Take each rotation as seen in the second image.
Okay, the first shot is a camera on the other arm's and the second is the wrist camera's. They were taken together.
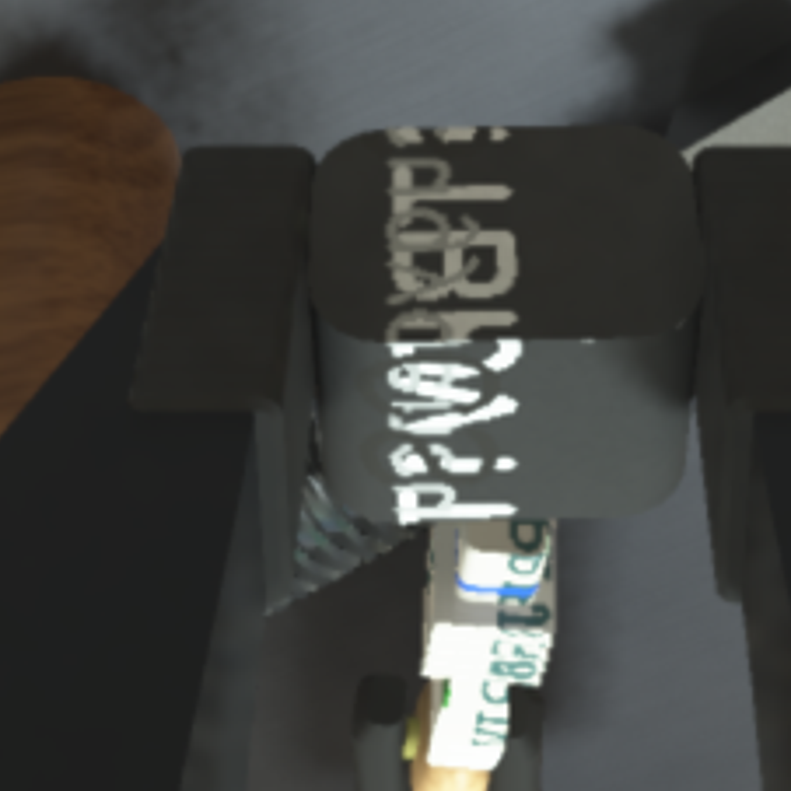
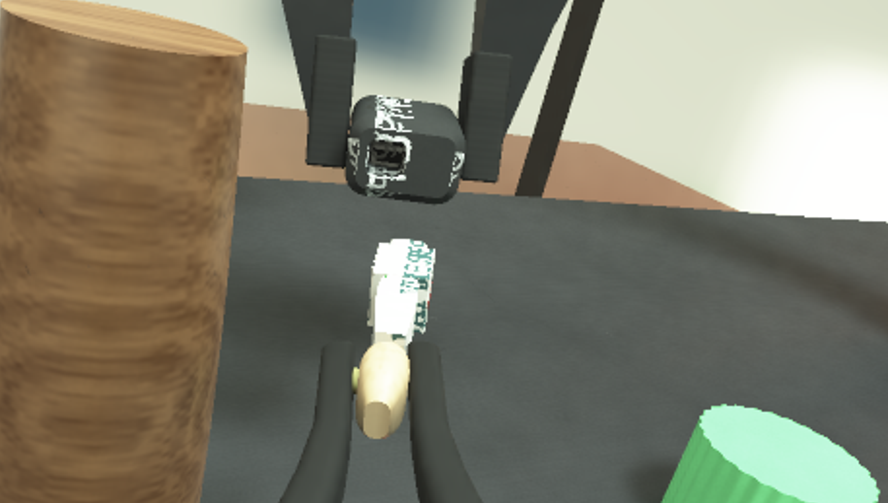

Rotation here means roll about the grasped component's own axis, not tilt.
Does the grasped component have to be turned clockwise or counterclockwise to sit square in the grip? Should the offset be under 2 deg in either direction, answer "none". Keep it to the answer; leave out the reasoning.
counterclockwise
